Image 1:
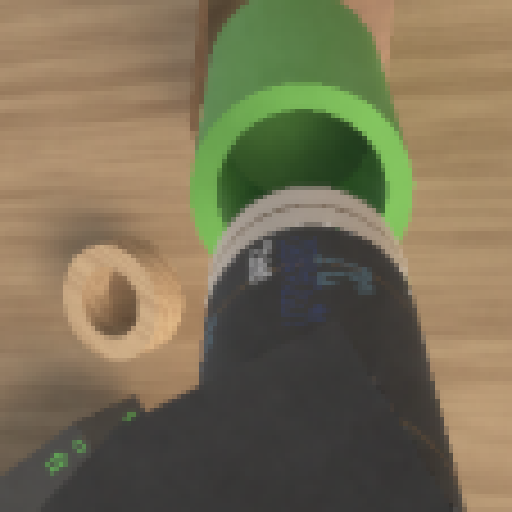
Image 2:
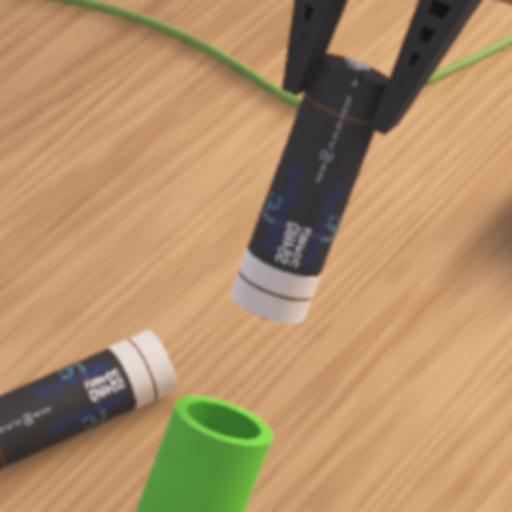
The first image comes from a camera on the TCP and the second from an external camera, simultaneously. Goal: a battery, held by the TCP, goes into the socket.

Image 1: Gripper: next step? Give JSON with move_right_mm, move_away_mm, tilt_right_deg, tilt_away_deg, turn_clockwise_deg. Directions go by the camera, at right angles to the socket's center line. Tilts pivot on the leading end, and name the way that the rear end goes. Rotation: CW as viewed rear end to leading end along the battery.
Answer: {"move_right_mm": -0.1, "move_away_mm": 0.1, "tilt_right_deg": 0, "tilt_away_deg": 0, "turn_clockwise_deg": 0}

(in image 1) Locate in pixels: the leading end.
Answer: [308, 280]

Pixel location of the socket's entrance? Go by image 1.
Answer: [302, 192]

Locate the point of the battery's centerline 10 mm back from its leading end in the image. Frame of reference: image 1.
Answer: [310, 312]

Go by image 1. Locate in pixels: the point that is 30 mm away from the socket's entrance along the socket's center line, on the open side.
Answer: [306, 267]

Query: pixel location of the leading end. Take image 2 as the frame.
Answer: [266, 307]

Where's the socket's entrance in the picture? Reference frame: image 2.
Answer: [224, 420]

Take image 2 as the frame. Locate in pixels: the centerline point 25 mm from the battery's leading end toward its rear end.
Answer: [298, 223]

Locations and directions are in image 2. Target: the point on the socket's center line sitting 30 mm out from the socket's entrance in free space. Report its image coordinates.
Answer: [260, 322]

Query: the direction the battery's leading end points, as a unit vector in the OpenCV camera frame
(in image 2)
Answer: [-0.38, 0.89, 0.27]

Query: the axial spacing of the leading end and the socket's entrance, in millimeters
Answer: 35

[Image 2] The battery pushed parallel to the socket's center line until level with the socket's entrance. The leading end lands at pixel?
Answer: [224, 420]

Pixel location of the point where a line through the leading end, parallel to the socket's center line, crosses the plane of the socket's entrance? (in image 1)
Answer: [303, 191]
